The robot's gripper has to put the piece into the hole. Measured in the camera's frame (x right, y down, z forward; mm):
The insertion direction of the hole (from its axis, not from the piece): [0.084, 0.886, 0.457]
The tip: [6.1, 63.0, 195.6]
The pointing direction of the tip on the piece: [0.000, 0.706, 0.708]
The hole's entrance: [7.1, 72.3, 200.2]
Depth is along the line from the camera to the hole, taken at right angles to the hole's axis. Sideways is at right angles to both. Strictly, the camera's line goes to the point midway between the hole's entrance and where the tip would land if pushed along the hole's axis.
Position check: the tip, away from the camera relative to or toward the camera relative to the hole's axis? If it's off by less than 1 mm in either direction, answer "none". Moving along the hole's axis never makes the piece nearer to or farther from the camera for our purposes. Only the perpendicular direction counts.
none
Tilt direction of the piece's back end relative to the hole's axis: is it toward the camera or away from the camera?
Toward
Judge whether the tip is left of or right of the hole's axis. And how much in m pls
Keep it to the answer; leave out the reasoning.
Left, 0.0002 m
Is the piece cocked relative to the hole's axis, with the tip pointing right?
No
